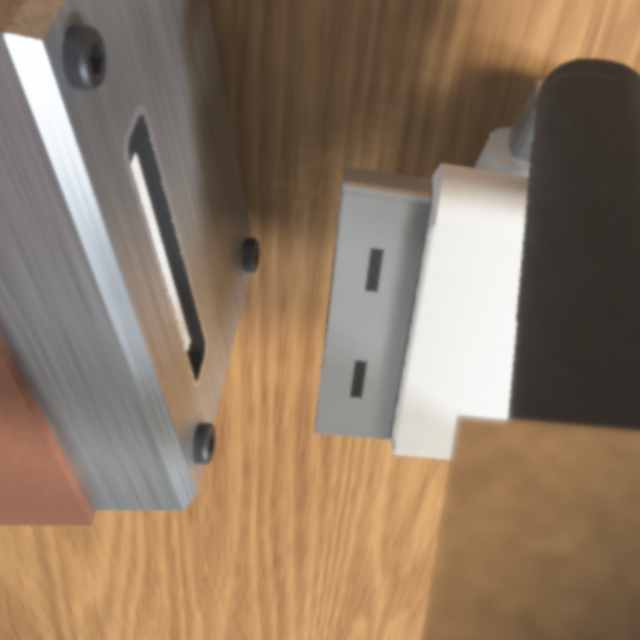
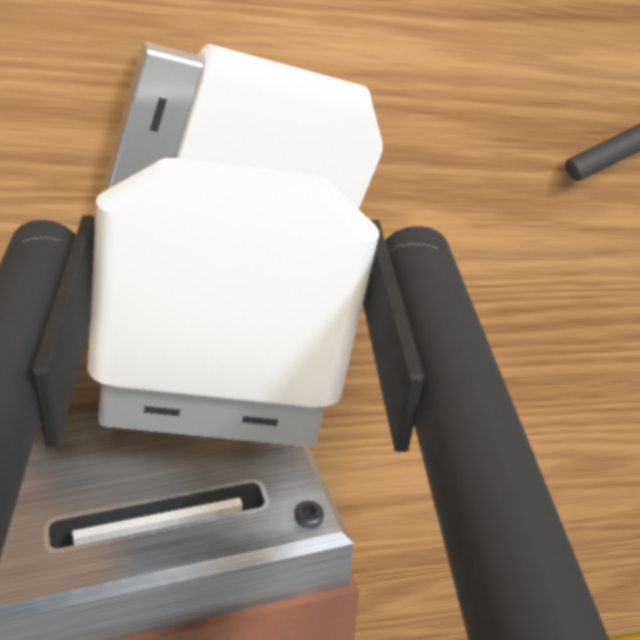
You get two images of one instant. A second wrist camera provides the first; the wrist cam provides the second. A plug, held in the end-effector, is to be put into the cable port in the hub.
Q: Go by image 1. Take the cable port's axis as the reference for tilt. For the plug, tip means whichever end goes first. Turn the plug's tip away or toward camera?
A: away
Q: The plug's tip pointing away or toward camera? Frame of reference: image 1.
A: toward
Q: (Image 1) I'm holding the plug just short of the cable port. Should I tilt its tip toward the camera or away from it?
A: Away from the camera.
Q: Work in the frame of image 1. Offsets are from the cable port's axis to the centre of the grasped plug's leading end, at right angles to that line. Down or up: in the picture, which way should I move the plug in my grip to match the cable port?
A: up
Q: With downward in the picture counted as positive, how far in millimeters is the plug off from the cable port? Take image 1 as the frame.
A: +4.3 mm
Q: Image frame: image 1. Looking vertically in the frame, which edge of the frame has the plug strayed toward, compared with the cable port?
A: The bottom edge
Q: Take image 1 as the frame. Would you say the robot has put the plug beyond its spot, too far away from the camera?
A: Yes
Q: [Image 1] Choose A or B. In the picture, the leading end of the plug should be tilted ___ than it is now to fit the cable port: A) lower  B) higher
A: A
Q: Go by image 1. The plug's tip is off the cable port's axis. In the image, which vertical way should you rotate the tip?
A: Down
